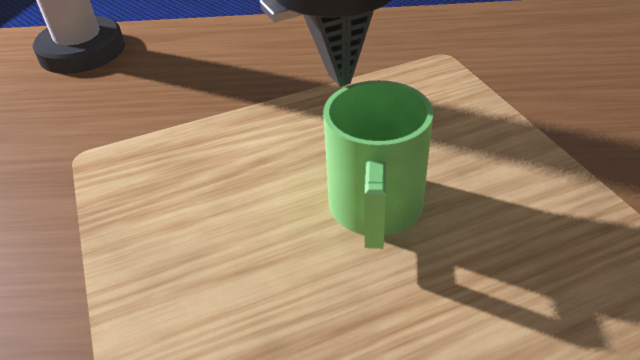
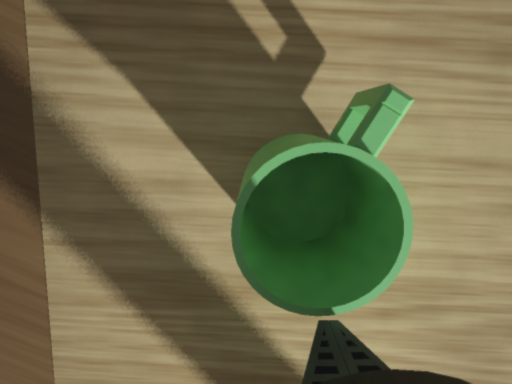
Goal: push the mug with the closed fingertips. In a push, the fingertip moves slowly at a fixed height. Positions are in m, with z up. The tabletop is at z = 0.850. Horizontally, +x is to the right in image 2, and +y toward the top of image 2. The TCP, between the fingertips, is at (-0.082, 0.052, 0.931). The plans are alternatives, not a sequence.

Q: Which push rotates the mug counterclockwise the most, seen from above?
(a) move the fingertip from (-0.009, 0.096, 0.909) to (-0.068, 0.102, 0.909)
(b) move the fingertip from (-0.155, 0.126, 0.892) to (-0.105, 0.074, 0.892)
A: (b)
